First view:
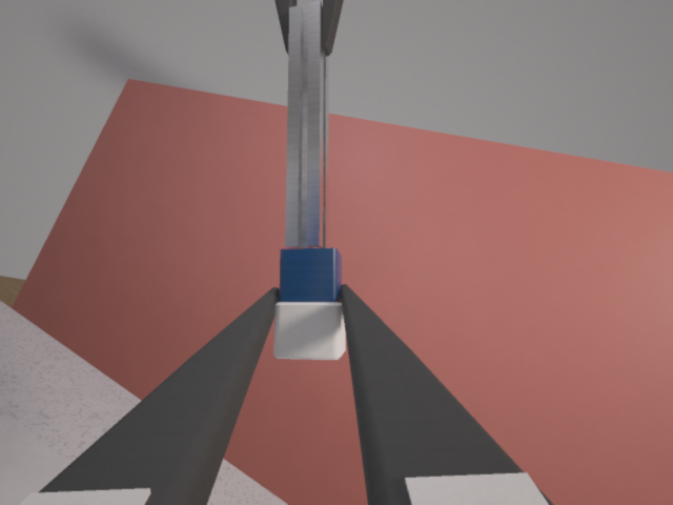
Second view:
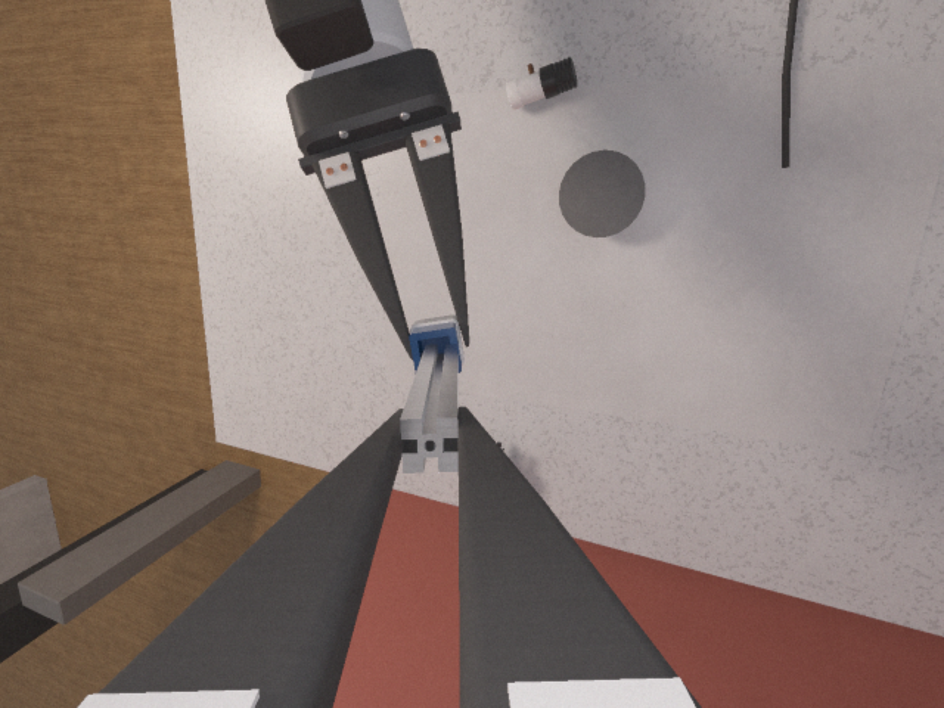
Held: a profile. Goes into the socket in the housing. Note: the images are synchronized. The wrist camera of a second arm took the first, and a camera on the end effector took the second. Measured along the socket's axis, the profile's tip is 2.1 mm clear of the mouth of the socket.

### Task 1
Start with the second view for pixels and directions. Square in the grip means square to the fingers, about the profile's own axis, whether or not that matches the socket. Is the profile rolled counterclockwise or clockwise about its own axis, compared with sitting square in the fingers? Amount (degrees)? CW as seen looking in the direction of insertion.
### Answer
0°
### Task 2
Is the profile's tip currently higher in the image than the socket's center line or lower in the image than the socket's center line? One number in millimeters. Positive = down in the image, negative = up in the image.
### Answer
3
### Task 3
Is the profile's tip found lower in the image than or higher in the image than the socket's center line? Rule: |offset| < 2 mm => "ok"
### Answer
Lower
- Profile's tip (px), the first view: (307, 248)
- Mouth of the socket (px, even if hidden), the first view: (312, 252)
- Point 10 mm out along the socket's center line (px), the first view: (312, 229)
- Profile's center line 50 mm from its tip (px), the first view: (308, 139)
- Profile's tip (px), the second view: (442, 359)
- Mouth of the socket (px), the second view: (435, 353)
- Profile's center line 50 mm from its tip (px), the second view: (438, 385)
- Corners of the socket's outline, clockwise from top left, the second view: (417, 340), (449, 335), (454, 366), (422, 371)
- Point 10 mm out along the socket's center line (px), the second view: (434, 357)
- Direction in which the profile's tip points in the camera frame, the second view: [0.00, -0.18, 0.98]
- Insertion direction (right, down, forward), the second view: [0.00, -0.18, 0.98]
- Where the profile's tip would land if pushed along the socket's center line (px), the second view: (442, 358)
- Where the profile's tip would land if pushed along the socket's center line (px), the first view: (307, 253)
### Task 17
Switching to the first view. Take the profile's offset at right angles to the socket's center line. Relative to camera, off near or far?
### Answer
Far
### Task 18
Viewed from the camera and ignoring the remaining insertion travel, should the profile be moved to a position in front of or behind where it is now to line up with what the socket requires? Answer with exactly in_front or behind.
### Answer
in_front
